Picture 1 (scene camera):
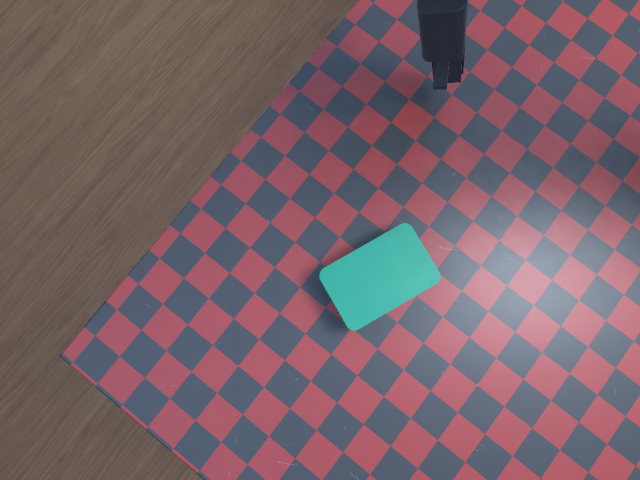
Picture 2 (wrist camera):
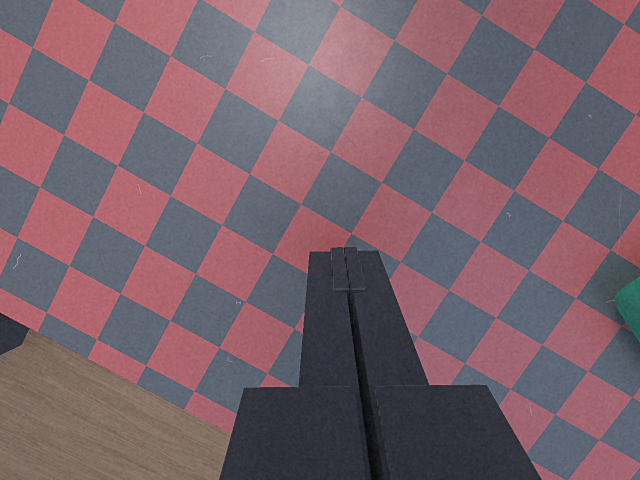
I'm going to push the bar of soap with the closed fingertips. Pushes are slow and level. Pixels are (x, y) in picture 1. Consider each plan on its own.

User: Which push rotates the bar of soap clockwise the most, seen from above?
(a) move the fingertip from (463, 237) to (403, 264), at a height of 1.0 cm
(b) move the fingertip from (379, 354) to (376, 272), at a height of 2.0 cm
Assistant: (b)

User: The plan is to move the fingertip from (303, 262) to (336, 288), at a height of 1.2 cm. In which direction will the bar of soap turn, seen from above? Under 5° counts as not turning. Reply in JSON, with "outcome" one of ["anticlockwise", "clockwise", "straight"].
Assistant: {"outcome": "anticlockwise"}

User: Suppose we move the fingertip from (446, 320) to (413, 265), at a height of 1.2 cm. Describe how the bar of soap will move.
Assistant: It slides, and turns counterclockwise by about 35° (seen from above).

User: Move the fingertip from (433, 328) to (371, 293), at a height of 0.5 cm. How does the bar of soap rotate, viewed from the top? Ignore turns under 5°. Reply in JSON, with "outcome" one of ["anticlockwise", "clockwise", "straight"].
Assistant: {"outcome": "clockwise"}

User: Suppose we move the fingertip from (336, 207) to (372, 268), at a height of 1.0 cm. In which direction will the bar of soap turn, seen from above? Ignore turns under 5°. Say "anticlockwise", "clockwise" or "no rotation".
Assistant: no rotation

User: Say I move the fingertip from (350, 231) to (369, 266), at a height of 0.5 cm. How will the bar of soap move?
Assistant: It slides along with almost no turn.
